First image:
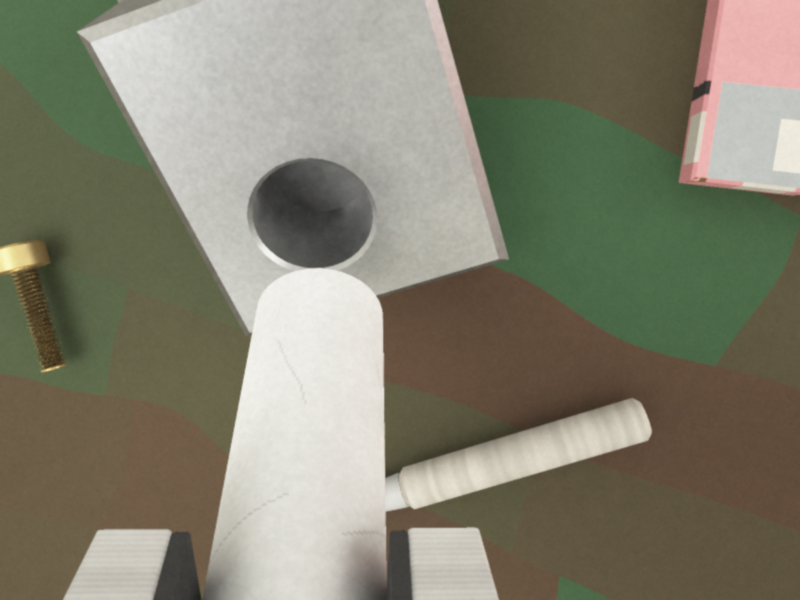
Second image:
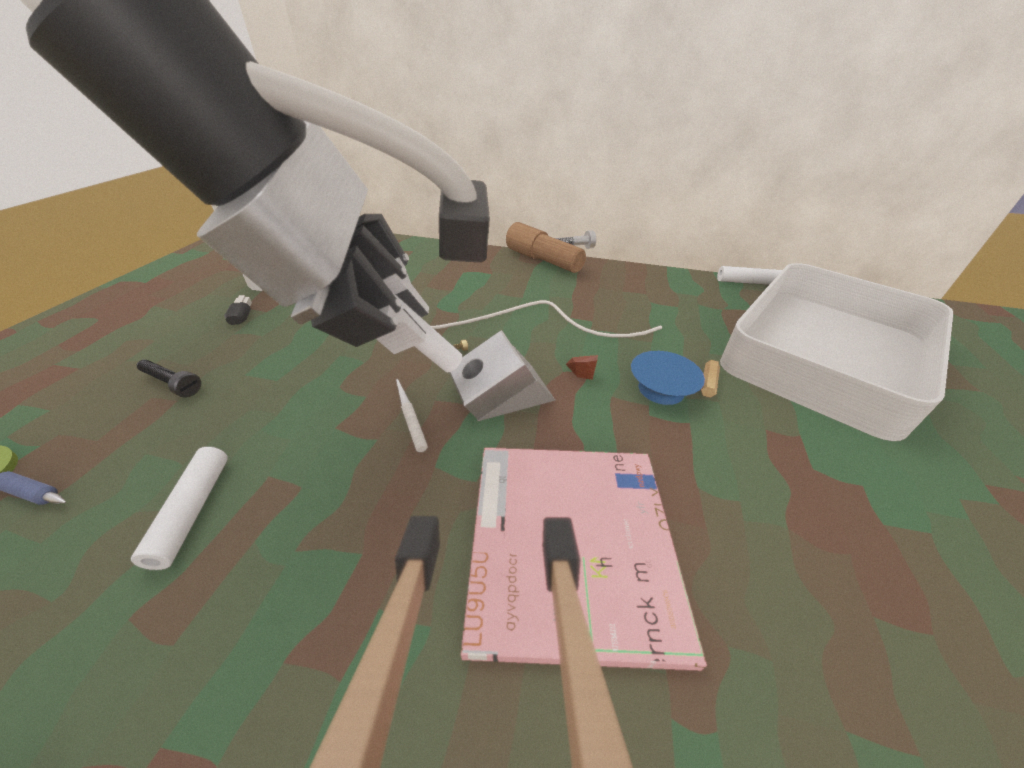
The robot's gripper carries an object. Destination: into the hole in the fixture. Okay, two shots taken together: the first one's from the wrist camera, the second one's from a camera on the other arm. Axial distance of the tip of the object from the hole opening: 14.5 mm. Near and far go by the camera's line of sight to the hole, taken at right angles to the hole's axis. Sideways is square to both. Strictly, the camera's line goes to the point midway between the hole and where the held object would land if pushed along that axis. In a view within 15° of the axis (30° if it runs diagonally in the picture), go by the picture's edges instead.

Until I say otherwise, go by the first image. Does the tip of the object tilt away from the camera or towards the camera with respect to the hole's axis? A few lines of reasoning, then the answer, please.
Tip at (320, 317)
30 mm back along its center line: (303, 513)
If it were straight, that would be at (304, 488)
The difference has a component of 26.9 px away from the camera
At about 6.69 px/mm, that's 26.9 / 6.69 = 4.0 mm
Its rear end leans asin(4.0 / 30) = 8° that way, so its tip points towards the camera
Answer: towards
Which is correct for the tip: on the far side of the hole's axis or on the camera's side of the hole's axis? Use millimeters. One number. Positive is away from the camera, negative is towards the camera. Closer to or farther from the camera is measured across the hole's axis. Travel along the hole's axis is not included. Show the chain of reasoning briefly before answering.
The first image: tip at (320, 317), hole at (312, 219)
The second image: tip at (452, 362), hole at (472, 368)
Let g be the gap along the axis, d the offset away from the first image's camera, and s the offset to the right in the first image
s ≈ 2.5 mm
In the first image it looks 13.0 mm out along the axis: 0.46 g + 0.89 d - 0.02 s = 13.0
In the second image it looks 12.4 mm out along the axis: 0.76 g + 0.38 d - 0.53 s = 12.4
Solving: g = 14.5 mm, d = 7.2 mm
Answer: 7.2
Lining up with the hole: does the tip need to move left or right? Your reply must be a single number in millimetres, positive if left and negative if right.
2.5
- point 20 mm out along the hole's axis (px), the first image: (302, 292)
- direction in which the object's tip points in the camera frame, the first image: [-0.03, -0.65, 0.76]
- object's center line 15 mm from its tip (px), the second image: (438, 350)
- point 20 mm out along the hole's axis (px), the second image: (457, 352)
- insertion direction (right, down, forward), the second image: [0.43, 0.56, 0.71]
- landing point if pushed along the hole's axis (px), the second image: (463, 373)
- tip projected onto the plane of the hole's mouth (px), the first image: (325, 263)
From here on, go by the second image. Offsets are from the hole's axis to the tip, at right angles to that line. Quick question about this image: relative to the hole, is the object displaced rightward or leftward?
It's displaced leftward.
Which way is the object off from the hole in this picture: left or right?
left
